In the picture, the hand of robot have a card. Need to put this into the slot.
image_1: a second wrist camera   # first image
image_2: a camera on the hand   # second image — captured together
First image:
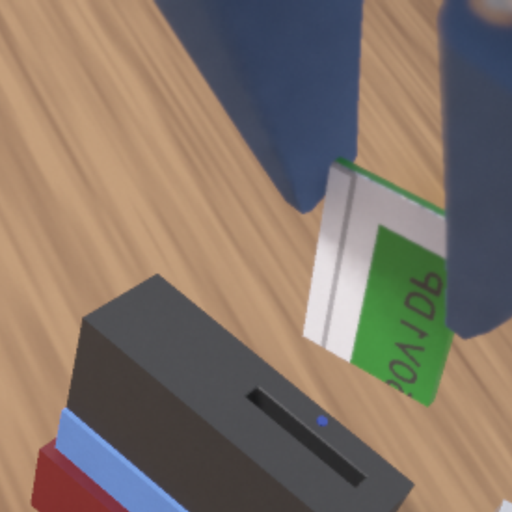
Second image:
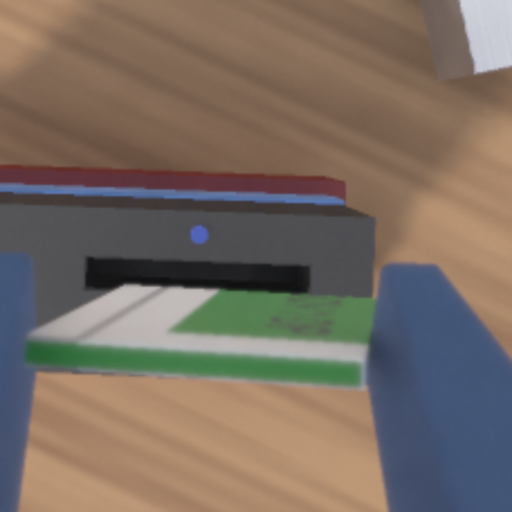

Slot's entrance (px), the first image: (306, 435)
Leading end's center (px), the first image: (367, 368)
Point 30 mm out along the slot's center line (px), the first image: (361, 321)
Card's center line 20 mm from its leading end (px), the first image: (390, 265)
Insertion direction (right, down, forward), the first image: [-0.35, 0.58, 0.74]
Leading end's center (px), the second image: (248, 302)
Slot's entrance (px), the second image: (197, 277)
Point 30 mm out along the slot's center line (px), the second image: (207, 317)
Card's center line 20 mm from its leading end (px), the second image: (215, 335)
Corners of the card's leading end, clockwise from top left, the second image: (125, 284), (378, 298), (377, 321), (125, 306)
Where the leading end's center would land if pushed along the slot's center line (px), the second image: (234, 275)
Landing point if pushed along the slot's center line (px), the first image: (325, 449)
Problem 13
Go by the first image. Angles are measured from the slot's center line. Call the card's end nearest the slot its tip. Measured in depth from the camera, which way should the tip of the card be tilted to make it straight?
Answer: Away from the camera
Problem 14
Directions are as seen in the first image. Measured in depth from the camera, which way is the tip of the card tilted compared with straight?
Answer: Toward the camera
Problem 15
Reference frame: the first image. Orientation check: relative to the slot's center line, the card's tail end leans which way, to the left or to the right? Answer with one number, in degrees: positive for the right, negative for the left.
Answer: -11.1
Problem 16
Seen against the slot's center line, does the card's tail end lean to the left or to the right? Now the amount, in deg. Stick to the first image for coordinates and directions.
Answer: 11.1° left
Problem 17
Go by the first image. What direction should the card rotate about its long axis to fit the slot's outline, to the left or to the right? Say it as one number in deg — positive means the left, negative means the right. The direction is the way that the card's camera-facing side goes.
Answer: 0.6
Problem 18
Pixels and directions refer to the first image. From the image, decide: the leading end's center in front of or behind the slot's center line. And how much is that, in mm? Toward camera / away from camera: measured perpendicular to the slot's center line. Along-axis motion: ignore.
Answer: 0.8 mm in front
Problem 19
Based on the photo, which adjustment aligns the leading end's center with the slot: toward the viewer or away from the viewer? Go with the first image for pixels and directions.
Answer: Away
